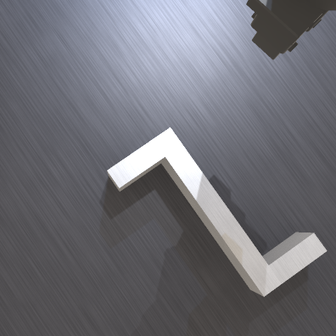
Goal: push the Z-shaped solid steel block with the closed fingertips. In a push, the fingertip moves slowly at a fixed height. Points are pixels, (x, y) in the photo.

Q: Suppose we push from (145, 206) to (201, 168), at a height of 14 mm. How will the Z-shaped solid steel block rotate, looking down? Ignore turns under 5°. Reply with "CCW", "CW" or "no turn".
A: CW
